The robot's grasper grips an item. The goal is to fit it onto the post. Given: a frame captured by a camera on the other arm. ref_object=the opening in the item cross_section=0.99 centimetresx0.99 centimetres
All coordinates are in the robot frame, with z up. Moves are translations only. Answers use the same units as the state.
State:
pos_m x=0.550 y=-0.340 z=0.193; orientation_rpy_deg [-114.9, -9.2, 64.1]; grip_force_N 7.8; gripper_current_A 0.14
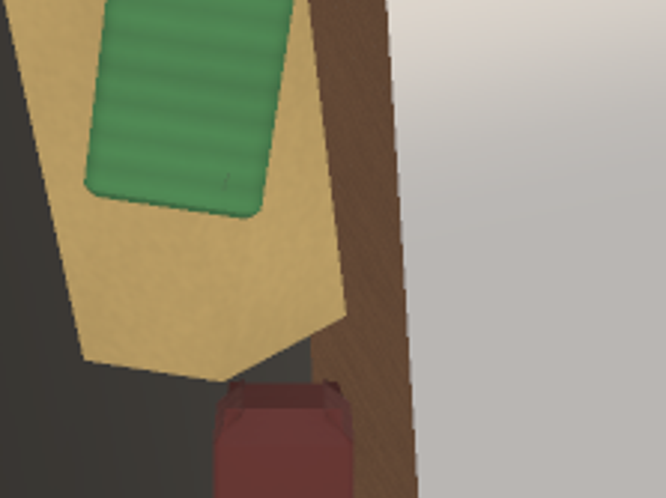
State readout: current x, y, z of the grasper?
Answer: x=0.550 y=-0.340 z=0.193
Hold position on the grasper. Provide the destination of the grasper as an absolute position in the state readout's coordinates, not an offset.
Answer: x=0.550 y=-0.340 z=0.193
